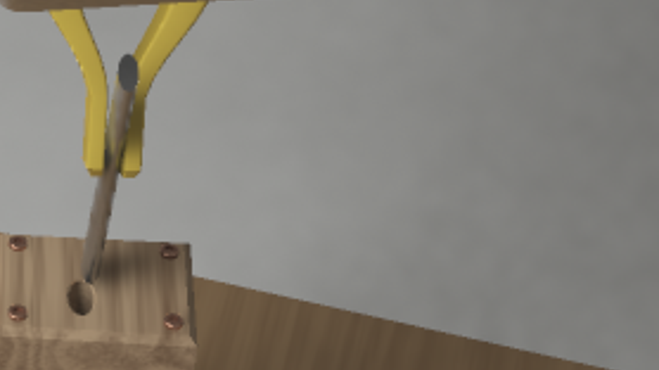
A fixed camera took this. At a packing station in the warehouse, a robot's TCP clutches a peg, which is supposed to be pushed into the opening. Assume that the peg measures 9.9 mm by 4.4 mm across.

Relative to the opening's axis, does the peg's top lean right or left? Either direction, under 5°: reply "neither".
neither
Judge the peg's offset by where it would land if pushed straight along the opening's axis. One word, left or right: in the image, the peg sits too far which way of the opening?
right
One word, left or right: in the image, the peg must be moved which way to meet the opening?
left
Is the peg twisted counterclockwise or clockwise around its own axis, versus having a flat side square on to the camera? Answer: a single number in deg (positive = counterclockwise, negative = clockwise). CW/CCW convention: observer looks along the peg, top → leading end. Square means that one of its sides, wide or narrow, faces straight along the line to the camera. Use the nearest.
9
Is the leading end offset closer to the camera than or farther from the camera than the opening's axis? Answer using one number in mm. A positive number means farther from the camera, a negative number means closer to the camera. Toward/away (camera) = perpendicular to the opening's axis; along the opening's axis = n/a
7.4
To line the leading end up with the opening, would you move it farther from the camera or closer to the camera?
Closer
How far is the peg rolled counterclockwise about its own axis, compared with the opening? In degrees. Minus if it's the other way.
0
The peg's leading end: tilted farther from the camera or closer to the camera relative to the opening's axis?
Farther
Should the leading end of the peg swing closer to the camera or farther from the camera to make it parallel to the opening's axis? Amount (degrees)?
14° closer
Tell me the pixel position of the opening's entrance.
(81, 296)
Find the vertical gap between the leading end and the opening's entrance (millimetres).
3.1
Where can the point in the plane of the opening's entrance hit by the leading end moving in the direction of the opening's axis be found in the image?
(89, 275)
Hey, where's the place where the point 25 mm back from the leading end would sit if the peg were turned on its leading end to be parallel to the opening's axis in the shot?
(99, 190)
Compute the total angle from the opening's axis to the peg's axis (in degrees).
14
